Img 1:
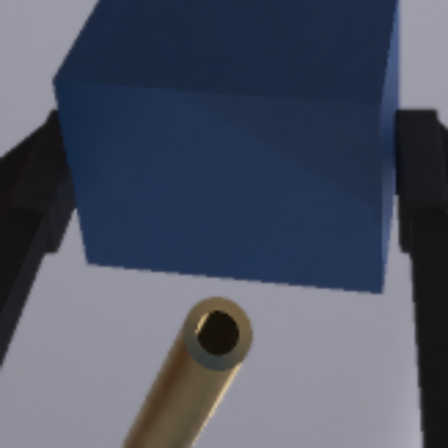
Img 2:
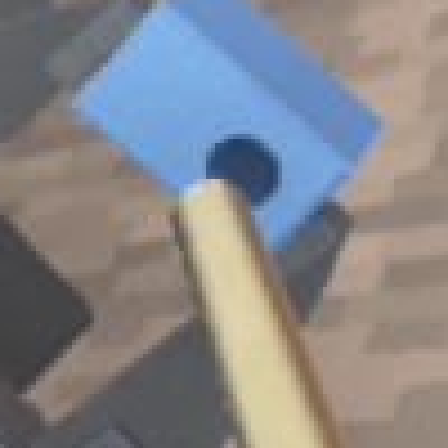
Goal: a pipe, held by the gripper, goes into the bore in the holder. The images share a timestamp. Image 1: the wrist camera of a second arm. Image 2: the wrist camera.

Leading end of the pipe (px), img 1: (218, 332)
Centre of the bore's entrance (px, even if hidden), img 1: (201, 215)
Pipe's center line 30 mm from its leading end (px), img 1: (170, 419)
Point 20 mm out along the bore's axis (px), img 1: (214, 320)
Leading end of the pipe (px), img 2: (211, 215)
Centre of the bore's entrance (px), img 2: (242, 173)
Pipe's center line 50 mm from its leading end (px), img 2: (280, 415)
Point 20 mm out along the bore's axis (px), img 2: (208, 213)
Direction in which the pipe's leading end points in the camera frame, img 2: [-0.36, -0.39, 0.84]
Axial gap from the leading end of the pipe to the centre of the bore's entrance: 25.7 mm
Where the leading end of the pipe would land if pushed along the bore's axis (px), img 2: (255, 164)
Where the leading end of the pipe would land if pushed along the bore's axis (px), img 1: (203, 200)

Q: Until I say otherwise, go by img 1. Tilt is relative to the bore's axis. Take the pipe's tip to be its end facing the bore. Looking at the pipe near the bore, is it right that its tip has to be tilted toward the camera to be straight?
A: No

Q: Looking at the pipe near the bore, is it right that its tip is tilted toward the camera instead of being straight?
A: Yes

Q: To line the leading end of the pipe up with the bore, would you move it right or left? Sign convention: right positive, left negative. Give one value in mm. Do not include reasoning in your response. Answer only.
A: -0.4

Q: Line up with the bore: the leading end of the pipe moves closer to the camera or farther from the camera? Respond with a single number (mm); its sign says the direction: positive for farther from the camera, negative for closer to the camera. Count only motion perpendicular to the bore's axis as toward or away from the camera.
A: -2.4

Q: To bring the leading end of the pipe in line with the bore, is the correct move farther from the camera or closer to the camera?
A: Closer

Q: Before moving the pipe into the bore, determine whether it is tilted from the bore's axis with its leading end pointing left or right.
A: Right

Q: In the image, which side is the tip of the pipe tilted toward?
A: Right
